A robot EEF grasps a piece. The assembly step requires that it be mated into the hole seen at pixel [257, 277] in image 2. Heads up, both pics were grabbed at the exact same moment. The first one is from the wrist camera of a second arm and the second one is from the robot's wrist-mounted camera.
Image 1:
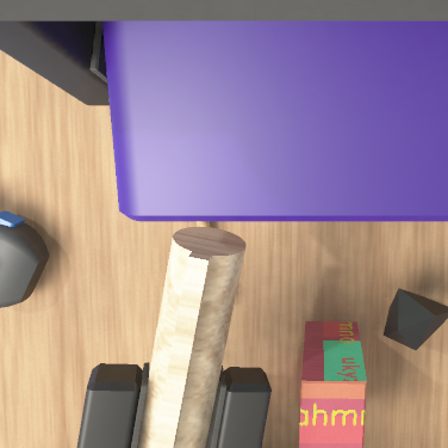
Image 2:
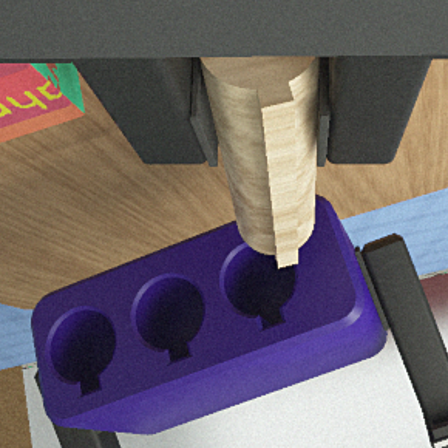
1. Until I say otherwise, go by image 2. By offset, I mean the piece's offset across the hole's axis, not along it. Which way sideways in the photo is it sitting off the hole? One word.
right

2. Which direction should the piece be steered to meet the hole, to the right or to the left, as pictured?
It should be steered to the left.

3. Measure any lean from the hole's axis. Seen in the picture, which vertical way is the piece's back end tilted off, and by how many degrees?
Up, 4.1°

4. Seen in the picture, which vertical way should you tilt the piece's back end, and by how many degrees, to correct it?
Down, 4.1°

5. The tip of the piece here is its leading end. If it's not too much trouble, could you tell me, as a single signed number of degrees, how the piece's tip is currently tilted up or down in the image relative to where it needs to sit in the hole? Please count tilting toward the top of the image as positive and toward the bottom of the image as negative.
-4.1°

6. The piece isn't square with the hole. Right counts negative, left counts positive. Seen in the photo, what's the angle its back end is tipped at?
-12.5°

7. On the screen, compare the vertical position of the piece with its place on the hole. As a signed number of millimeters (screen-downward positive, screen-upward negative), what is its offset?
-11.6 mm

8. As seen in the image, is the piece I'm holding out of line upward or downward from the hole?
upward

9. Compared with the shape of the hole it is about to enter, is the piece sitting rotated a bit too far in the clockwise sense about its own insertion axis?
Yes
